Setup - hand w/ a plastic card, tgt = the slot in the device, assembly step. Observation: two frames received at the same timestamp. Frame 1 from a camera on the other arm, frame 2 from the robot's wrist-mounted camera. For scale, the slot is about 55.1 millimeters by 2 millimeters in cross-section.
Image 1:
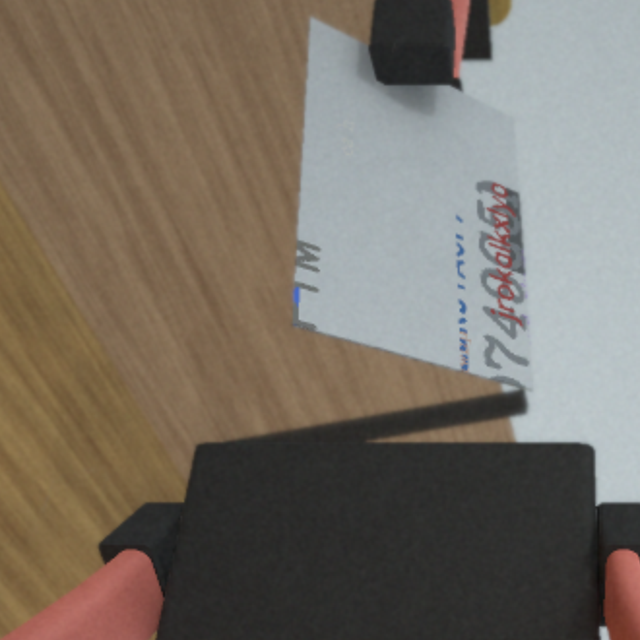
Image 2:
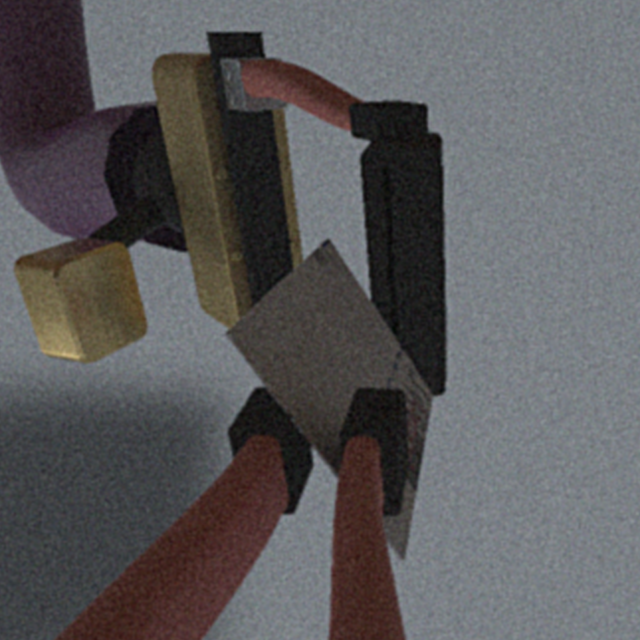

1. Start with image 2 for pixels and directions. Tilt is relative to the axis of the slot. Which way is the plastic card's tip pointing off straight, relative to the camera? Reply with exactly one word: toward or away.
away
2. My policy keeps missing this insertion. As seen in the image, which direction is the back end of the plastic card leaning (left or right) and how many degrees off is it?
Left, 3 degrees
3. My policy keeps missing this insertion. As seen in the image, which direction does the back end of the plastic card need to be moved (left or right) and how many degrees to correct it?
Right, 3 degrees
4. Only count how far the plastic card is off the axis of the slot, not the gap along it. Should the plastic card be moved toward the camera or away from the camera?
toward the camera
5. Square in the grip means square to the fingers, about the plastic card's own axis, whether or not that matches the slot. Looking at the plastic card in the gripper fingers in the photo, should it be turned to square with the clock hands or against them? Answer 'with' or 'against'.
with
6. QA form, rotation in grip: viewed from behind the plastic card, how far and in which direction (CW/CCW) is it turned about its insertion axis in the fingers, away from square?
31° CCW
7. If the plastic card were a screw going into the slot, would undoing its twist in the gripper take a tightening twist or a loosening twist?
It would take a tightening twist of 31 degrees.
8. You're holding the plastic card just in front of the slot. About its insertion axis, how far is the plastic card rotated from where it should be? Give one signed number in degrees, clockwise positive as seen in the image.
-31°
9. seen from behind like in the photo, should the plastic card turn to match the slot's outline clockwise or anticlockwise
clockwise
